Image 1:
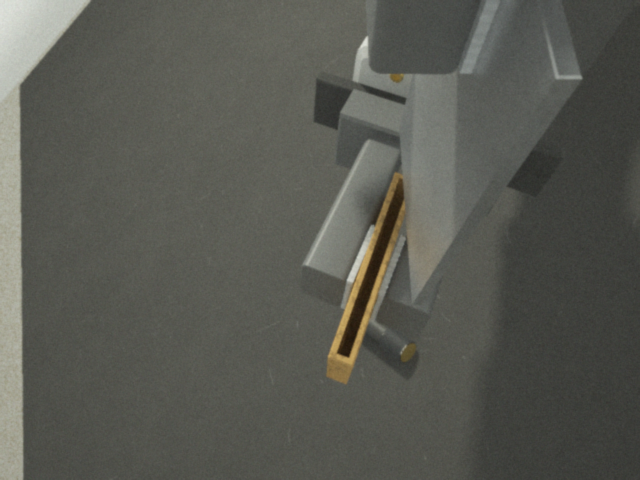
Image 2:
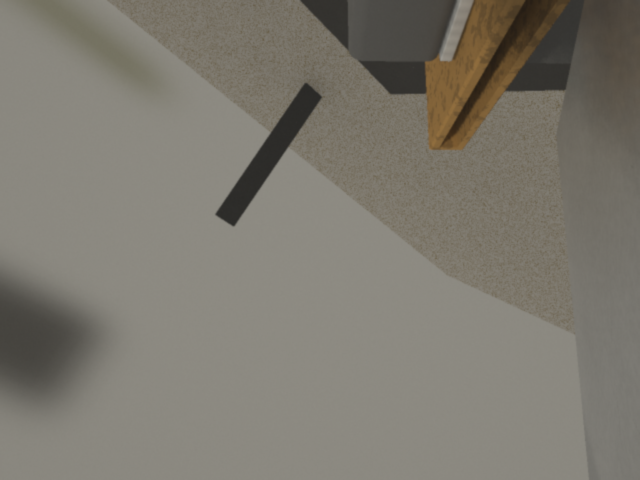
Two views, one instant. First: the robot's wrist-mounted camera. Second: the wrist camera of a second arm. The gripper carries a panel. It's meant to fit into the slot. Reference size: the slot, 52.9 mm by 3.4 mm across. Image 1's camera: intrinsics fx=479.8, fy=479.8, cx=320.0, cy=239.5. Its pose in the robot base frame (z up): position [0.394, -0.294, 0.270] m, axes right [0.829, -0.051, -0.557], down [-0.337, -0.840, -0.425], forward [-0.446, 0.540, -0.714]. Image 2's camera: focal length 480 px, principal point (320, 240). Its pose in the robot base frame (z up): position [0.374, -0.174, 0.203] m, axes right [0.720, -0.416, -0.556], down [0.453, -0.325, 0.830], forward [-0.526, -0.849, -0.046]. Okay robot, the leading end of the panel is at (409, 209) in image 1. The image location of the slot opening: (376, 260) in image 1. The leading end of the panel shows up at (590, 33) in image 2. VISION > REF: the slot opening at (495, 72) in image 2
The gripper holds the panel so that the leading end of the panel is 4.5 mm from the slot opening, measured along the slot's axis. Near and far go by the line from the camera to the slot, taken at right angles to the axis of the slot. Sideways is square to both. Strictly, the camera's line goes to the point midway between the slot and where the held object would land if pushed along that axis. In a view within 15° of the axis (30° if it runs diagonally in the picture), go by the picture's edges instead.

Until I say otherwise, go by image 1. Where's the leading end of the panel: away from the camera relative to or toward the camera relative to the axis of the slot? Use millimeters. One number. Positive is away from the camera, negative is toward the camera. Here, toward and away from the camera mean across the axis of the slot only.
15.1
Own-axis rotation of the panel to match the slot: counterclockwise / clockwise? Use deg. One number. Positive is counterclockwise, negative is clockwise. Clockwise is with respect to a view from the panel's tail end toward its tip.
-20.3
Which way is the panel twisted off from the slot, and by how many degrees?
Counterclockwise, 20.3°
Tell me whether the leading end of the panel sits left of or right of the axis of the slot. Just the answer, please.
right
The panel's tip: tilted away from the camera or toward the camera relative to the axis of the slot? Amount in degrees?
0.0 degrees
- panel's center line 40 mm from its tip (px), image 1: (445, 114)
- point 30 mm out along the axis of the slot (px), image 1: (391, 209)
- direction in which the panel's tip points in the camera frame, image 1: [0.00, 0.40, 0.92]
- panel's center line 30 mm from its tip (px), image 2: (625, 343)
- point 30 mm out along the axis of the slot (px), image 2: (512, 301)
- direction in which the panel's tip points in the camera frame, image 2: [0.00, -0.98, 0.18]
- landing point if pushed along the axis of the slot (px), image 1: (407, 217)
